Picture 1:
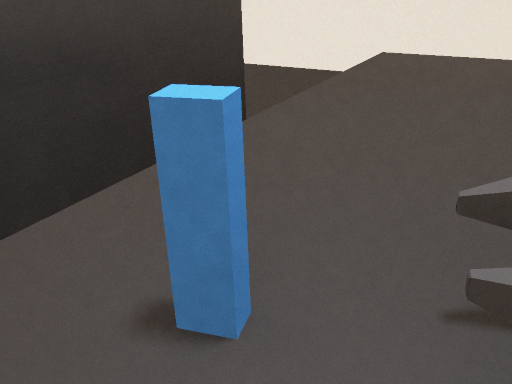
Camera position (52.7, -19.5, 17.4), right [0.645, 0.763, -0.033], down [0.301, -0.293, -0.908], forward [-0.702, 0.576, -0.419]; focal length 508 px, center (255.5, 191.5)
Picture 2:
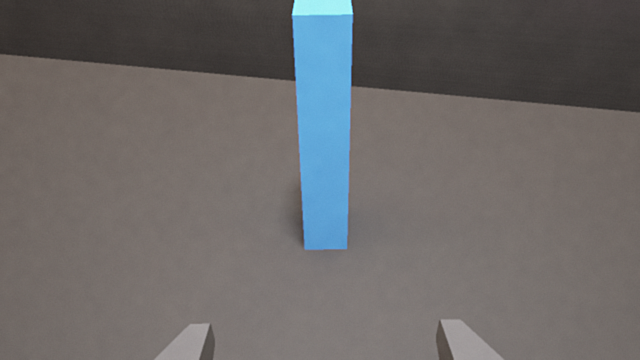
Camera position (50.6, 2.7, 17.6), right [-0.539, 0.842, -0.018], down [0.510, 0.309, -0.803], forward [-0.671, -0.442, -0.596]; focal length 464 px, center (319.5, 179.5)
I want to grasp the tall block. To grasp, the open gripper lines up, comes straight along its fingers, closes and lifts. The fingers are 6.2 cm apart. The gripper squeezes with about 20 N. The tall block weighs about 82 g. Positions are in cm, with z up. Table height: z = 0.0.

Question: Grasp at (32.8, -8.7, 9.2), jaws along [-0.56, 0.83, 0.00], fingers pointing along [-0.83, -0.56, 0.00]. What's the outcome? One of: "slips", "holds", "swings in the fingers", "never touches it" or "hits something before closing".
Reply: holds
